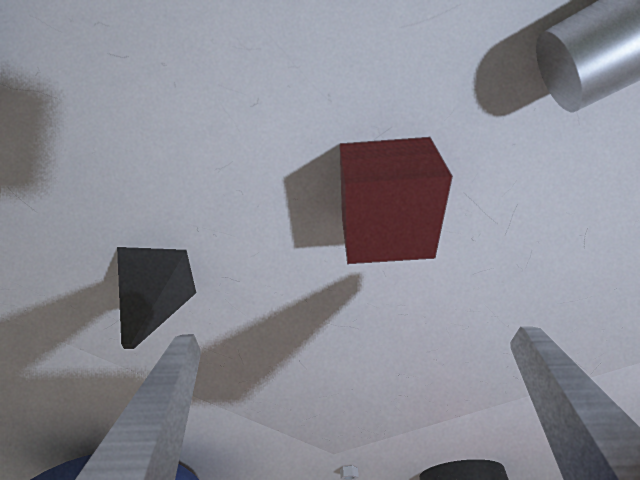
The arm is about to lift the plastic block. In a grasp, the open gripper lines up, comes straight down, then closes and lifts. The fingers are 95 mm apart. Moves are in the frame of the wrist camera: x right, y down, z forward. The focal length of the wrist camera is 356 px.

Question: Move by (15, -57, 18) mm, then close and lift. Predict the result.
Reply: It's held firmly, and lifts cleanly.

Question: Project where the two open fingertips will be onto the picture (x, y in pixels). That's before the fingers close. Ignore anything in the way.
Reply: (258, 162) and (530, 158)

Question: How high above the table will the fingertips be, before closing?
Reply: 5 mm
